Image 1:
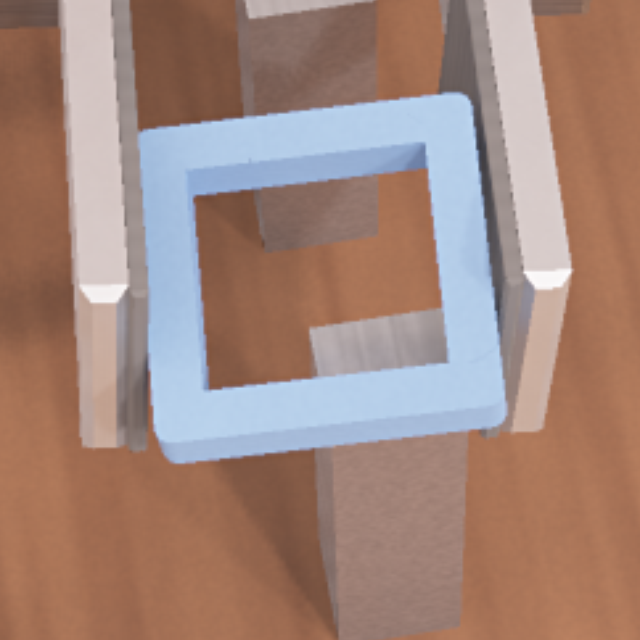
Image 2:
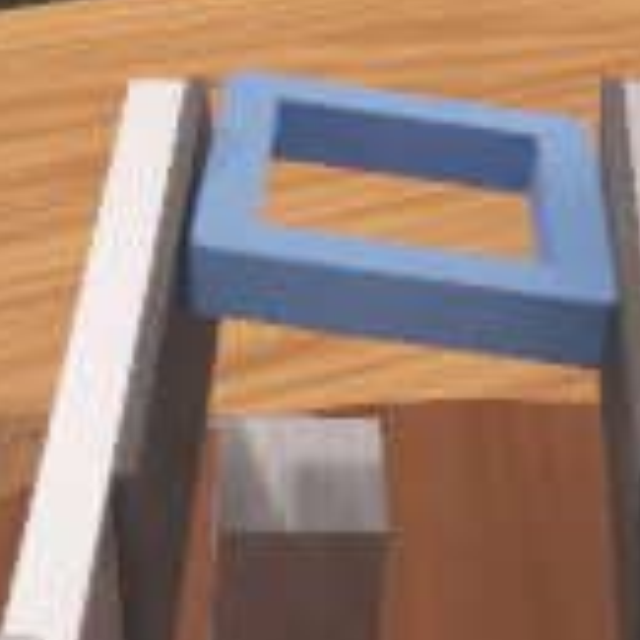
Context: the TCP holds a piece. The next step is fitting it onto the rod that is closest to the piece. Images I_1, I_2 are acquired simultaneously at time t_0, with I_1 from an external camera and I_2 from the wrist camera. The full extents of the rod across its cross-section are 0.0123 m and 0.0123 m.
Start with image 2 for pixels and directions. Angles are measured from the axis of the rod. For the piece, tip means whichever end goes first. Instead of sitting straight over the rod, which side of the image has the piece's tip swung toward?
Left
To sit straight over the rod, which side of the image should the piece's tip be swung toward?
Right
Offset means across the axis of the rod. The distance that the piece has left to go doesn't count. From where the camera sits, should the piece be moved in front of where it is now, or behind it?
in front
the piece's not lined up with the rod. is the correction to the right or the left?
to the left
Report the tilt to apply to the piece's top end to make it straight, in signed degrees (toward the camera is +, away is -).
+7°
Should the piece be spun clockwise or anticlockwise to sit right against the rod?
anticlockwise
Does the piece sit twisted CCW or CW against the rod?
It sits twisted 5° CW.
